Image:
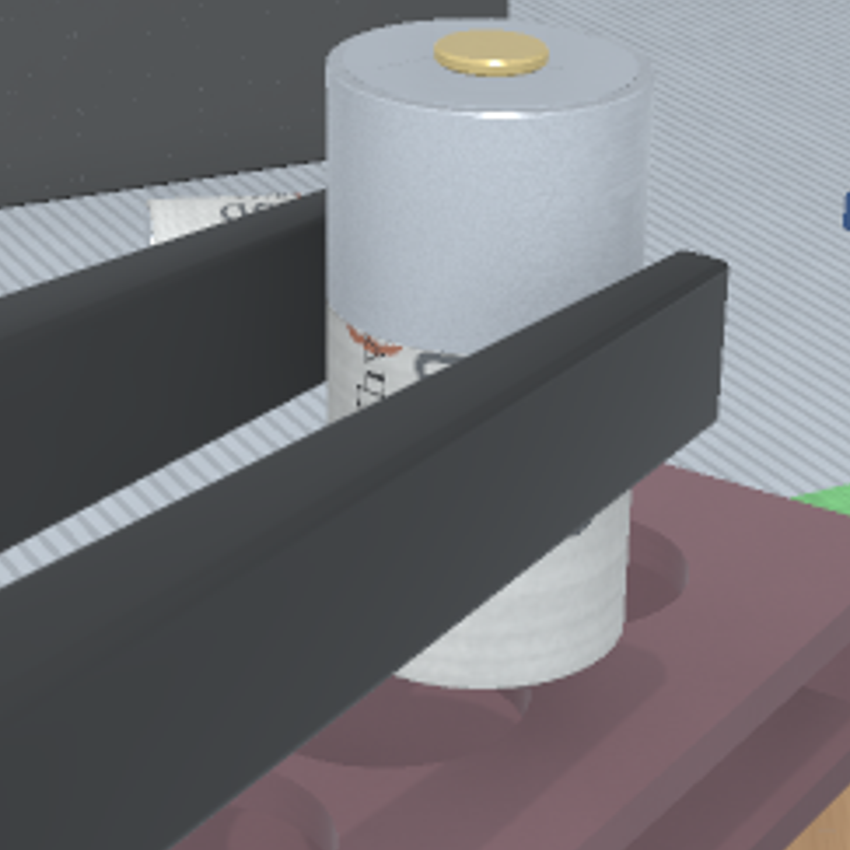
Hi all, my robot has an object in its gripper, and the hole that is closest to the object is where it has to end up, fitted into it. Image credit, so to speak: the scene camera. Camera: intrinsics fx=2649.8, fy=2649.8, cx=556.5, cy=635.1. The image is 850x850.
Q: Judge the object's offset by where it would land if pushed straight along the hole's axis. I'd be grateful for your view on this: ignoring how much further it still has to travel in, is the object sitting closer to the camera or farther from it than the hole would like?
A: closer
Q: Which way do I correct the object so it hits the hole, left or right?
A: left
